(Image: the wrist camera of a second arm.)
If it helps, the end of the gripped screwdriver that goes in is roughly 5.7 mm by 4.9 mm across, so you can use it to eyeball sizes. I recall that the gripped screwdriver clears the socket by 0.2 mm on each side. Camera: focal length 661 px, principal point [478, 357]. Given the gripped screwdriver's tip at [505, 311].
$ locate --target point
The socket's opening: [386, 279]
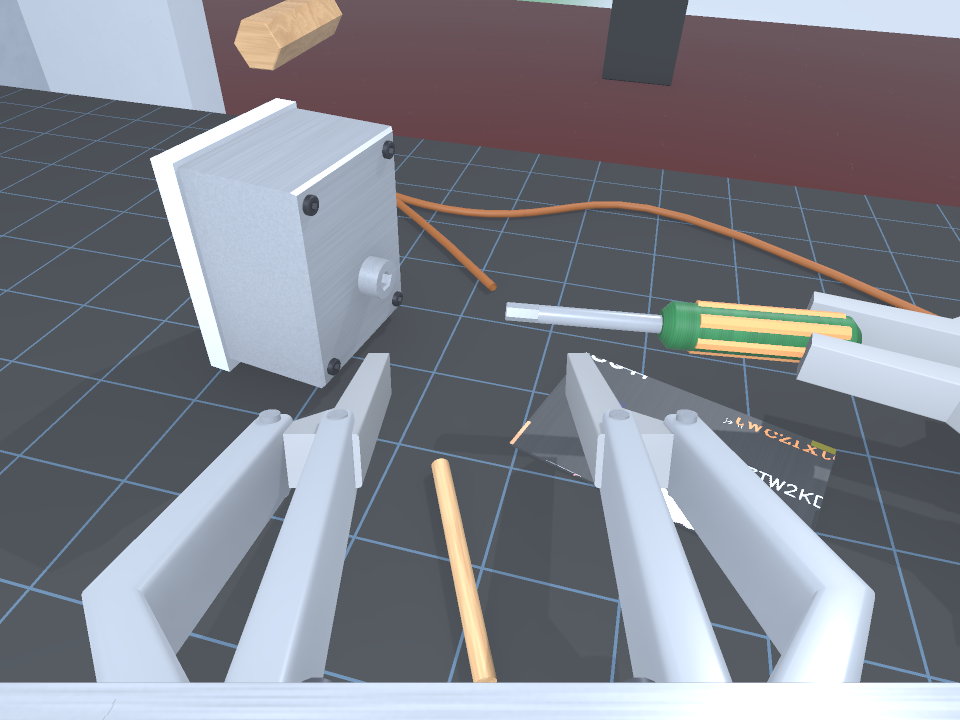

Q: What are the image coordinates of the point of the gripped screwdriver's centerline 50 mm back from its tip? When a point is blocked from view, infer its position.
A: [668, 324]

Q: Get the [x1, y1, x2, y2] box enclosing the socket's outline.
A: [382, 271, 390, 288]

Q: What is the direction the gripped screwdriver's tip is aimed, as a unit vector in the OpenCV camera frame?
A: [-1.00, -0.09, 0.03]

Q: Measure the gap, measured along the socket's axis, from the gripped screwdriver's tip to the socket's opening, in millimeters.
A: 42.8 mm

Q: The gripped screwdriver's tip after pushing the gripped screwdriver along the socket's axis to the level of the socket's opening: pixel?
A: [383, 278]

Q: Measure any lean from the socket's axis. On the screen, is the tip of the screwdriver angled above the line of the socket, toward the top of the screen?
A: No

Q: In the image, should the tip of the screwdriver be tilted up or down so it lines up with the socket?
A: up

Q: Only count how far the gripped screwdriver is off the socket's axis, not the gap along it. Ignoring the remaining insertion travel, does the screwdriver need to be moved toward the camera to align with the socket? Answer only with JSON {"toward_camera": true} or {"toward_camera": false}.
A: {"toward_camera": false}

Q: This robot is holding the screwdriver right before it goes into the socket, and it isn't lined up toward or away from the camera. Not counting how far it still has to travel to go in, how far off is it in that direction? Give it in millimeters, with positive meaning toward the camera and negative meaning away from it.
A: +2.0 mm

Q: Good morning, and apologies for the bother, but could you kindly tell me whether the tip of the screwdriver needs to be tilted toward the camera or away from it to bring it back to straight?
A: Away
